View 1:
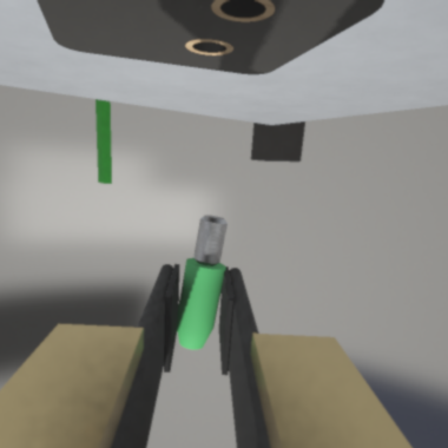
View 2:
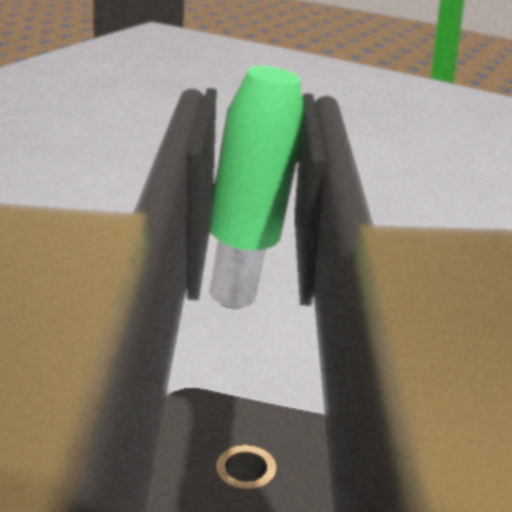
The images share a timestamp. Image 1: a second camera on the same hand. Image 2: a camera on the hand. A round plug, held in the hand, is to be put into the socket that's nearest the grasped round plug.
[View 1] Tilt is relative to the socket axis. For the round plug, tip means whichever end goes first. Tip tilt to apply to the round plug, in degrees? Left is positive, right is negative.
+7°
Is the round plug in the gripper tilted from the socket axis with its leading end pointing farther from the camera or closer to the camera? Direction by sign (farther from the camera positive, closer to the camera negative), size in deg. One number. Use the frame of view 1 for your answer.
1
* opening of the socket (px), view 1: (209, 47)
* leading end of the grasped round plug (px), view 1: (214, 216)
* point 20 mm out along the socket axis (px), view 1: (205, 132)
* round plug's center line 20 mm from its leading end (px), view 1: (202, 282)
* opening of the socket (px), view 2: (246, 466)
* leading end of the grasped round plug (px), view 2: (231, 299)
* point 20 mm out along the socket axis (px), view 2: (249, 397)
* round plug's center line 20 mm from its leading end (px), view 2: (250, 198)
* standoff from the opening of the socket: 42.5 mm
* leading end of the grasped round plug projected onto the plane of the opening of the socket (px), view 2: (227, 465)
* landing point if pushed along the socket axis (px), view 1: (224, 48)
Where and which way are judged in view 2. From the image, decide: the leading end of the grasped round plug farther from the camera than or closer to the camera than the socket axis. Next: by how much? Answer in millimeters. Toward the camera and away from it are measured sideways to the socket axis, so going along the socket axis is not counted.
0.2 mm farther
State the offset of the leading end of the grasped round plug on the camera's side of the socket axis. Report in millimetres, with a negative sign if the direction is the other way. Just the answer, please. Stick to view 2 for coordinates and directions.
-0.2
